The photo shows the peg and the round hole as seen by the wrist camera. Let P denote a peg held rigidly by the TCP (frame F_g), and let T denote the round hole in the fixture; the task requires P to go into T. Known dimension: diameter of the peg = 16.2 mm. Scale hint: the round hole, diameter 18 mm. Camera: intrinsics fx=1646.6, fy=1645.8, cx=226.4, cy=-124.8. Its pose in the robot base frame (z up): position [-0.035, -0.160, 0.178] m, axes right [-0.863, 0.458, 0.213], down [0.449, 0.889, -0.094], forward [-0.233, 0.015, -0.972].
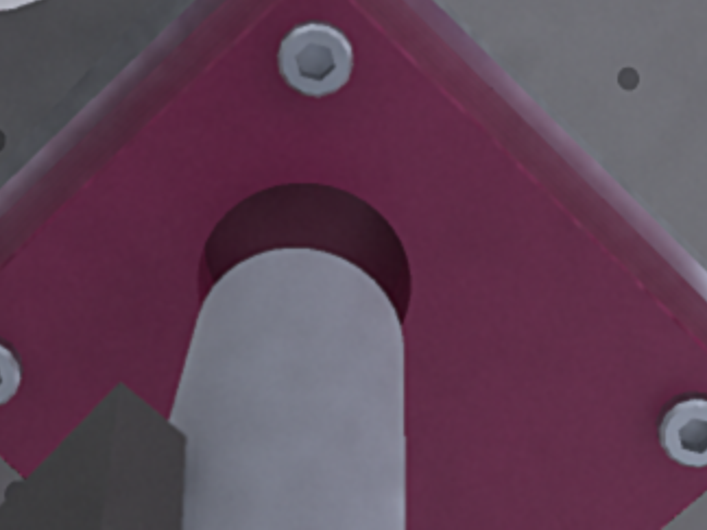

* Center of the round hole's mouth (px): (303, 284)
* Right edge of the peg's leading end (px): (403, 352)
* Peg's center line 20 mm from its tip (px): (280, 481)
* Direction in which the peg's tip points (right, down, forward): [0.10, -0.16, 0.98]
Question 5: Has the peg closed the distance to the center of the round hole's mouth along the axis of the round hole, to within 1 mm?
No
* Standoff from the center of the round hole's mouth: 10.9 mm
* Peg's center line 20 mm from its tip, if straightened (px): (296, 486)
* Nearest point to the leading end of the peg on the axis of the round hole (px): (303, 343)
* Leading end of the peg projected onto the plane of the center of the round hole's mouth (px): (299, 288)
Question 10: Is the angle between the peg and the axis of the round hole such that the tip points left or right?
Right
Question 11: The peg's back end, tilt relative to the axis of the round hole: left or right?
Left
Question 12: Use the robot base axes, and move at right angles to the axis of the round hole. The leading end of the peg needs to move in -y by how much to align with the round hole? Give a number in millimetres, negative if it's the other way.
0.2
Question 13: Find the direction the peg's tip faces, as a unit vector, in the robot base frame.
[-0.39, -0.08, -0.92]
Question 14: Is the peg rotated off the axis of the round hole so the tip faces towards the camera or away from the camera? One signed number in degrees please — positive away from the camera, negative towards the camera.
1
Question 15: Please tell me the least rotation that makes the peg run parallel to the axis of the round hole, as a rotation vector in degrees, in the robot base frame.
[-2, -2, 1]
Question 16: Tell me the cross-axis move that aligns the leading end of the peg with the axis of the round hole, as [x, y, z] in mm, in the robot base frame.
[-0.5, -0.2, 0.2]
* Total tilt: 3°
